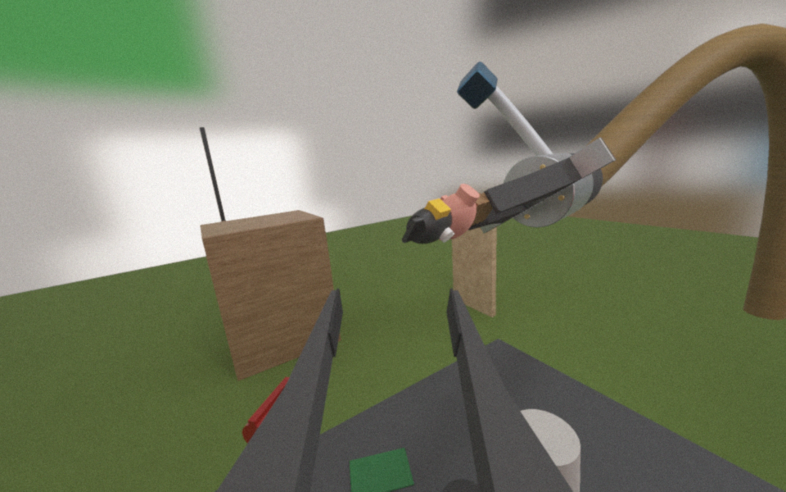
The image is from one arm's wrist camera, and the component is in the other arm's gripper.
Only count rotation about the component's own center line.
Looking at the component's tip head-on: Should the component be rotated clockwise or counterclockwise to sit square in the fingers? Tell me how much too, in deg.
clockwise, 21°
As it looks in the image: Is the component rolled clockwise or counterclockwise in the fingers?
counterclockwise
